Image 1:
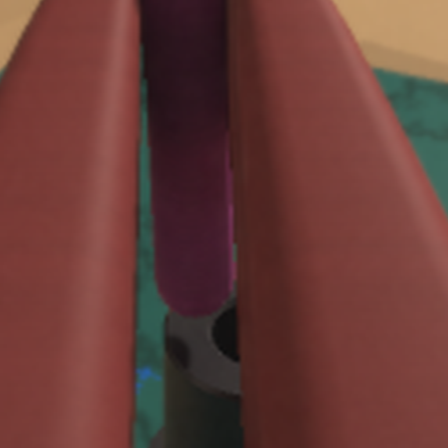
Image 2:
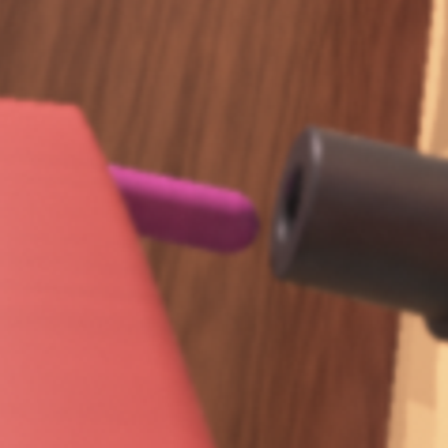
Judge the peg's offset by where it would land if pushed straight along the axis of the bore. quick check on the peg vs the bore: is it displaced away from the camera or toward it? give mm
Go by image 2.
away from the camera, 4.0 mm
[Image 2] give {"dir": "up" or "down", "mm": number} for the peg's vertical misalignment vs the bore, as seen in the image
{"dir": "down", "mm": 3.7}
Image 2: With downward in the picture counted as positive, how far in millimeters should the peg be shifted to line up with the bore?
-3.7 mm
